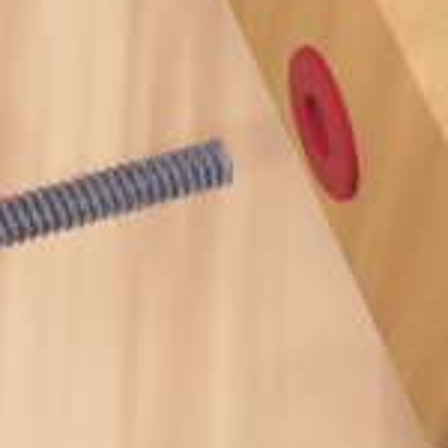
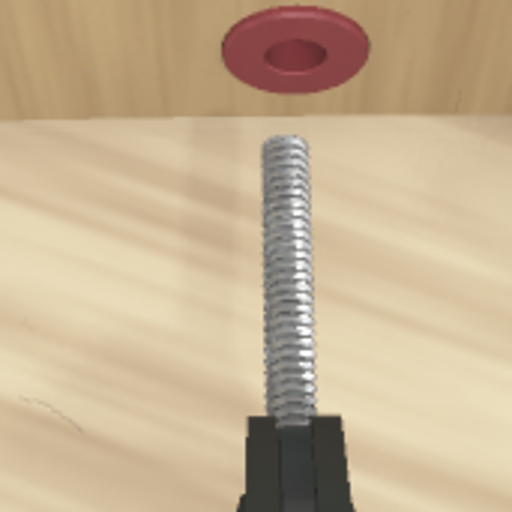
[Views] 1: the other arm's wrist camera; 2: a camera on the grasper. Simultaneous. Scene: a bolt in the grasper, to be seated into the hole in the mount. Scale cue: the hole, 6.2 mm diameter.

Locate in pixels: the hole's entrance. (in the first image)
[316, 127]
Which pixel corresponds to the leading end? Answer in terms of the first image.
[225, 161]
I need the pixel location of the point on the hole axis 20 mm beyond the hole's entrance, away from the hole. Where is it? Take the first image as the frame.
[116, 189]
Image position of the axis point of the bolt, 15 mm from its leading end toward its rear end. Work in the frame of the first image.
[76, 202]
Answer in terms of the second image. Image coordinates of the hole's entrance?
[295, 57]
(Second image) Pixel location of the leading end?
[285, 146]
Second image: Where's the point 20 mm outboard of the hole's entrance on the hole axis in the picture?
[300, 231]
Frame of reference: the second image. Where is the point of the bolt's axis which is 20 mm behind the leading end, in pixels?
[289, 322]
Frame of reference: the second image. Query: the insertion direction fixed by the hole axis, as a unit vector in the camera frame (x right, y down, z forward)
[-0.03, -0.91, 0.41]
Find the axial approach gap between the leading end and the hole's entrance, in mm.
8.6 mm
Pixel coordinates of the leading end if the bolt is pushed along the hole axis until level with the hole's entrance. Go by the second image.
[283, 74]
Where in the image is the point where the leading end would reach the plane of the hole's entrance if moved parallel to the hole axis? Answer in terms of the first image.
[308, 135]
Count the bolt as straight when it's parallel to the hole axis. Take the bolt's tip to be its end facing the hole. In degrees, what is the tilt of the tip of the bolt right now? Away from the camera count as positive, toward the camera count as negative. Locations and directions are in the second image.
+3°
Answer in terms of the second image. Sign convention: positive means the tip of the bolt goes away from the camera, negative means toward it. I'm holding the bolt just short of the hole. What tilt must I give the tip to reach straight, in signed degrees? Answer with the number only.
-3
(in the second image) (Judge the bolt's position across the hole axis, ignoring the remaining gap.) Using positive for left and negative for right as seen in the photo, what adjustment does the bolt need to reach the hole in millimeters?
-1.3 mm
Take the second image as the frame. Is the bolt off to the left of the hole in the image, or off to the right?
It's off to the left.
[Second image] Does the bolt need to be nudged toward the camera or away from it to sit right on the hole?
Toward it
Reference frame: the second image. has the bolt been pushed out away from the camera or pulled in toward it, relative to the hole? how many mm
pushed out away from the camera, 3.2 mm
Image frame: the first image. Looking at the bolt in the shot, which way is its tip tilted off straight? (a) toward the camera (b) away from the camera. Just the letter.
b
